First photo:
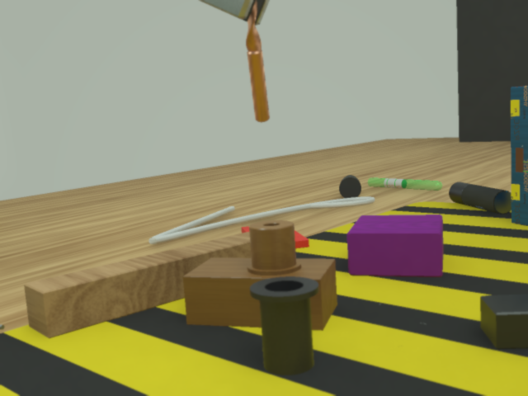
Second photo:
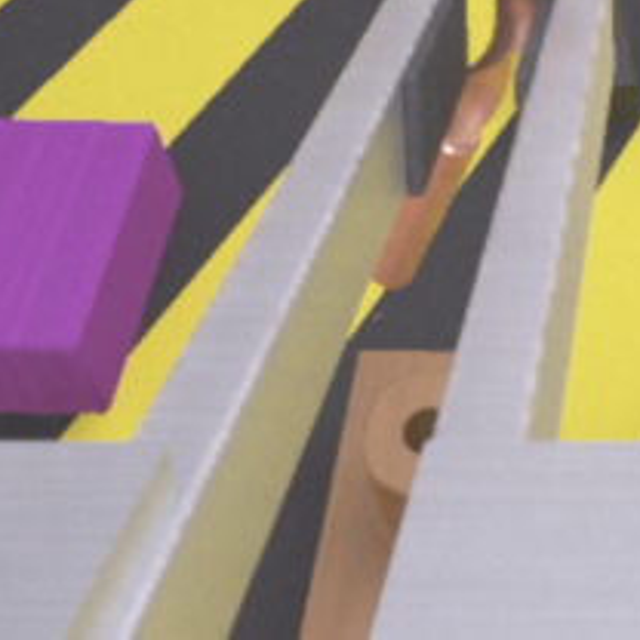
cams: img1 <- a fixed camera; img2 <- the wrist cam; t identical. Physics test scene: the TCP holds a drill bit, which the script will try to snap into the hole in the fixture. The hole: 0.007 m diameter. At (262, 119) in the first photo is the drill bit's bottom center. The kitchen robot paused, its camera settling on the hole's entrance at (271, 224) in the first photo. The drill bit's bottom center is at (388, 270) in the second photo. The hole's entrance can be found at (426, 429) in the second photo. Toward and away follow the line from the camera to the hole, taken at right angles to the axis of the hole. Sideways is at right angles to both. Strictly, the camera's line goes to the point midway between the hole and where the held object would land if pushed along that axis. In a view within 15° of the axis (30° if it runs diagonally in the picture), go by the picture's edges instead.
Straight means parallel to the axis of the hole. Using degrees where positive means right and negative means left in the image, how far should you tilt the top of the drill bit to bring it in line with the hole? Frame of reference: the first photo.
3°
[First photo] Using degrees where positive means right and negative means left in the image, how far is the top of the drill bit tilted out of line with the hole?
-3°
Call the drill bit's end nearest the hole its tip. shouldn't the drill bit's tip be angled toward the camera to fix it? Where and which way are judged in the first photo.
yes
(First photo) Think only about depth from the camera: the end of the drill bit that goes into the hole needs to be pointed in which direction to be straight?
Toward the camera
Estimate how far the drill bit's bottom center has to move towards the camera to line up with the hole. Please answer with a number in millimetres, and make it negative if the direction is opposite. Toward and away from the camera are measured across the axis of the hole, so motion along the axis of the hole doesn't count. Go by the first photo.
-0.4
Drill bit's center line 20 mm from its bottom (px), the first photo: (257, 73)
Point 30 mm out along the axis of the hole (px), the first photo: (267, 153)
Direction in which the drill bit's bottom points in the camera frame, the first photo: [0.11, 0.85, 0.52]
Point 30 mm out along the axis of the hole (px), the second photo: (399, 322)
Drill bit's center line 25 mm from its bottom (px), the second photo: (447, 153)
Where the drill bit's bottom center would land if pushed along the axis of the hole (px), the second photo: (429, 435)
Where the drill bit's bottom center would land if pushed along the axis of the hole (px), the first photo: (269, 224)
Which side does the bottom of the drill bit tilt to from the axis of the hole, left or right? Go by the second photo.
Left
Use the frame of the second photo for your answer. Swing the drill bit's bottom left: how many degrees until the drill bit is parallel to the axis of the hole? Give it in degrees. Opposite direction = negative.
-23
